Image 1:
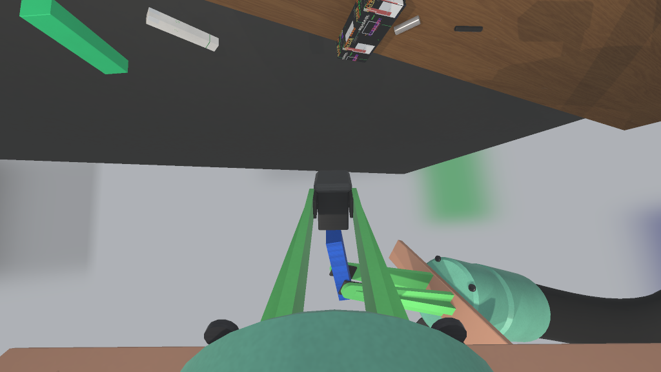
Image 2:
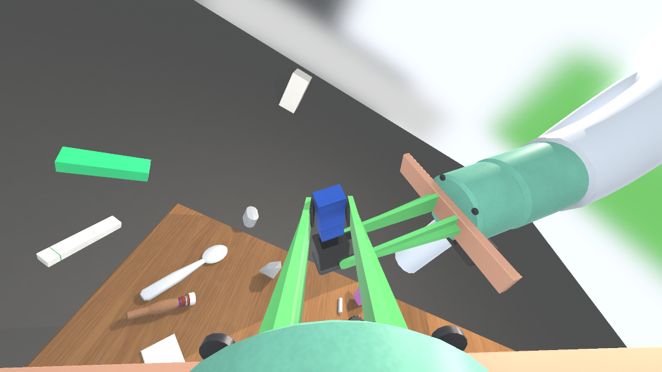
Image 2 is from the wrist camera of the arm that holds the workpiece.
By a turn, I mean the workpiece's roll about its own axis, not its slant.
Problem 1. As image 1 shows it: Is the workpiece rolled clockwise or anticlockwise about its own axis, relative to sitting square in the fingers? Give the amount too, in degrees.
clockwise, 18.9 degrees
